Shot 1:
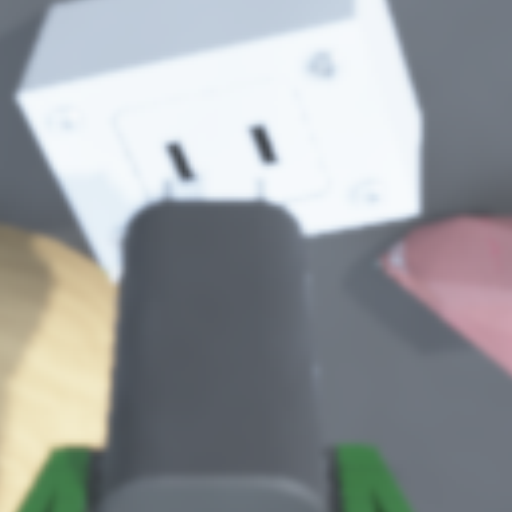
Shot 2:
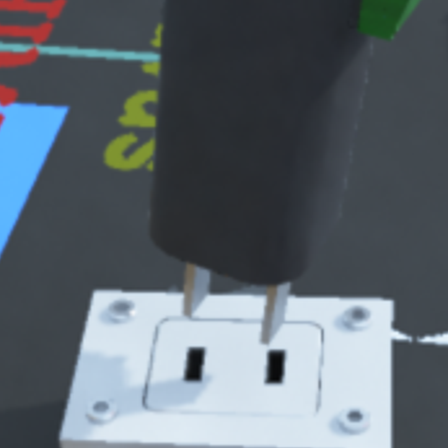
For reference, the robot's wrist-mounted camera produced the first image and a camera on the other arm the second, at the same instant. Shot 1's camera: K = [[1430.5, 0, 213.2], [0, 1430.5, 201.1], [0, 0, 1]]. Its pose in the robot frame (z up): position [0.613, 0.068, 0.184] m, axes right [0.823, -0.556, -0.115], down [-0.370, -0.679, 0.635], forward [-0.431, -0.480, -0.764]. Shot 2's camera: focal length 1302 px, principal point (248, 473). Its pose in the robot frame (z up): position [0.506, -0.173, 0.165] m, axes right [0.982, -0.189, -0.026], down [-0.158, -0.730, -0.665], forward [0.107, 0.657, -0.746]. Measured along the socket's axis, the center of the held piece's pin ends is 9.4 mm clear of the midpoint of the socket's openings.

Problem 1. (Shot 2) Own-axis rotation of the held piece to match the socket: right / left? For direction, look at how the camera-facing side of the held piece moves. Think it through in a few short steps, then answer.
Across its tip, its midline runs from (190, 304) to (276, 335)
Matched to the socket, that would run from (186, 313) to (279, 326)
So it's rolled about 19° left
So: right
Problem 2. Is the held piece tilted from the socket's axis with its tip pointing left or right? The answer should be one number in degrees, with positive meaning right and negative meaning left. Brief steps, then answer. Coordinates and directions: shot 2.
Tip at (232, 319)
30 mm back along its center line: (255, 149)
If it were straight, that would be at (225, 151)
The difference has a component of 30.1 px right
At about 7.45 px/mm, that's 30.1 / 7.45 = 4.0 mm
Its rear end leans asin(4.0 / 30) = 8° that way, so its tip points left
So: -8
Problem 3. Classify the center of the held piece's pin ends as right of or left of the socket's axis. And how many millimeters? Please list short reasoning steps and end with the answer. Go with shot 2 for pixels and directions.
Tip at (232, 319), socket at (234, 365)
Gap along the axis ≈ 9.4 mm
Pushed straight in, it lands at (234, 365)
Its miss has a component of 0.0 px right
Scale that way ≈ 6.39 px/mm
Offset = 0.0 / 6.39 = 0.0 mm
So: 0.0 mm
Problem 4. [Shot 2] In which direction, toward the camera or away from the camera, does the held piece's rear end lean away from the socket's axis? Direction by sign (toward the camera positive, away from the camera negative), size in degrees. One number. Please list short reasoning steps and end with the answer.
If it were straight, the held piece would be seen about 49° from end-on
It's seen about 50° from end-on
Its rear end leans 50 - 49 = 1° away from the camera, so its tip points toward the camera
So: -1
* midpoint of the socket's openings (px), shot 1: (221, 153)
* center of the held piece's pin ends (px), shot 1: (213, 195)
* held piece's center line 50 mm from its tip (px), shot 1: (213, 459)
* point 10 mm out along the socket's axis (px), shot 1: (213, 198)
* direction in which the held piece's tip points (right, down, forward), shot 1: [0.00, -0.58, 0.81]
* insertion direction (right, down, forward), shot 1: [0.12, -0.63, 0.76]
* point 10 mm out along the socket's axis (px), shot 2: (232, 317)
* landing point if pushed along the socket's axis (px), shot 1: (221, 153)
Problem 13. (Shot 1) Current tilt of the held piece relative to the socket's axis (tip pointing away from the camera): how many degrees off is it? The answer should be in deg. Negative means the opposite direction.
5
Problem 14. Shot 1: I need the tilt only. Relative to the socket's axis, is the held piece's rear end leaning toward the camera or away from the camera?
toward
